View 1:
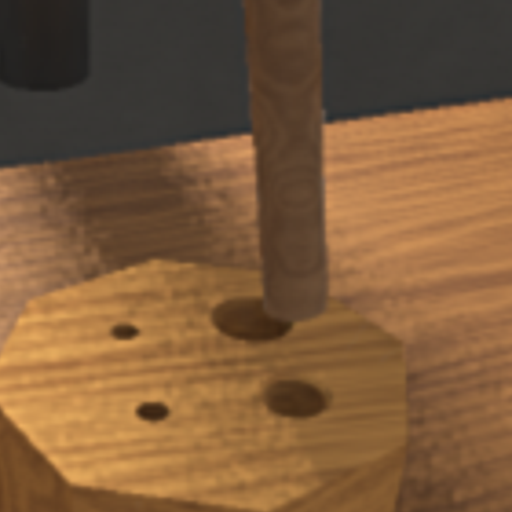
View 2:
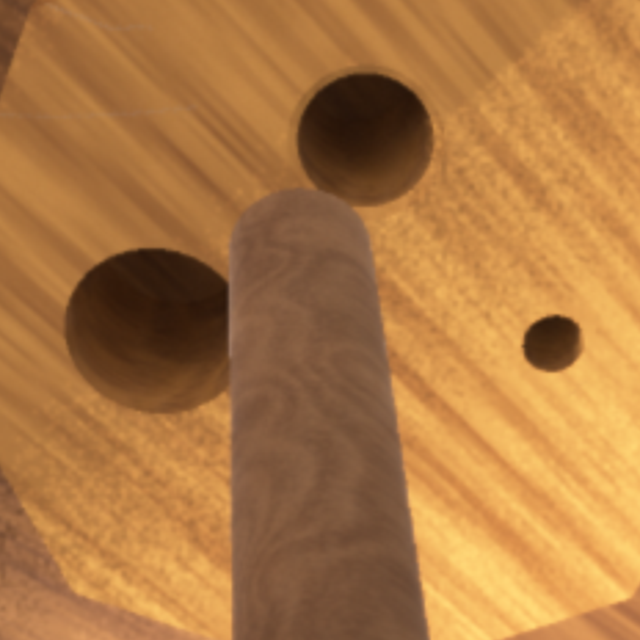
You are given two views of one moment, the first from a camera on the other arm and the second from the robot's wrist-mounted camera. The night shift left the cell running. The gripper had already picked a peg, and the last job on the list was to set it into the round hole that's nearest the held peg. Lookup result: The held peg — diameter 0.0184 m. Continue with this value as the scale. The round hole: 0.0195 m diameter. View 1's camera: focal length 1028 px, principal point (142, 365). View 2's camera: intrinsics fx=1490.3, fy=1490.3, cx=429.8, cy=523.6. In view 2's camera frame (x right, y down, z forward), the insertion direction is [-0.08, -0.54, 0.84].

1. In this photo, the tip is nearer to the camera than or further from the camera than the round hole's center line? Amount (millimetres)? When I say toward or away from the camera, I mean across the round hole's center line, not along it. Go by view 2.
Further, 5.9 mm
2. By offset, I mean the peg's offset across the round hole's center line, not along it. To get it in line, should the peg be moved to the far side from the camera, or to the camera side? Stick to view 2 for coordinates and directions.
To the camera side, 5.9 mm.
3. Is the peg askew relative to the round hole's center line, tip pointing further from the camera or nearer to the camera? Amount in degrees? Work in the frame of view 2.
Nearer, 8.1°
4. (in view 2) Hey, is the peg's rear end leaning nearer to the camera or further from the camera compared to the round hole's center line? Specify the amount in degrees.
Further, 8.1°
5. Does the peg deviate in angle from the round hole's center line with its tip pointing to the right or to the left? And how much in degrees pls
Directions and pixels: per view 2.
Left, 1.5°
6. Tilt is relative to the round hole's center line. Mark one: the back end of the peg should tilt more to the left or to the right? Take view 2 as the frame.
left
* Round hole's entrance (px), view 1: (294, 395)
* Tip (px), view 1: (295, 305)
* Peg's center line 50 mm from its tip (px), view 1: (288, 140)
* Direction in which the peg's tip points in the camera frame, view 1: [0.12, 0.84, 0.53]
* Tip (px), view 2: (300, 252)
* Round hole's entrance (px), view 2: (366, 144)
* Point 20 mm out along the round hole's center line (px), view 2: (372, 194)
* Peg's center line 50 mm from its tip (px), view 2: (319, 497)
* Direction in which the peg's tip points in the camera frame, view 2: [-0.11, -0.65, 0.75]
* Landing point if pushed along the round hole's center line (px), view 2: (299, 188)
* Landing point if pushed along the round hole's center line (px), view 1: (287, 372)
